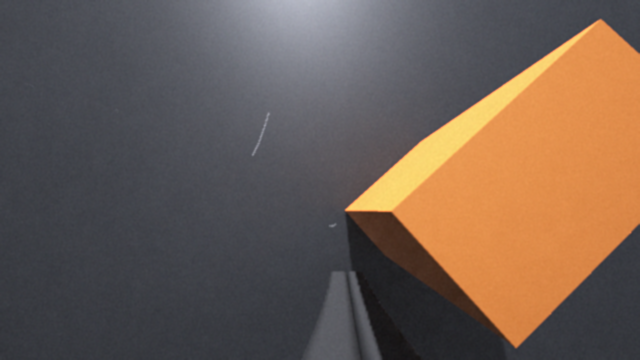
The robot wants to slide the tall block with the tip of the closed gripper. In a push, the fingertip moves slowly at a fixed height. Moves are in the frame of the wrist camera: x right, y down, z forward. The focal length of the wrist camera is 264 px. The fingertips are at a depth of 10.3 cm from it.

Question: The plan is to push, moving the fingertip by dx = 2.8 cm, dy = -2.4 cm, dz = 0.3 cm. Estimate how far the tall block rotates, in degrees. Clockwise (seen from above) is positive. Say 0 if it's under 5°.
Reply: -25
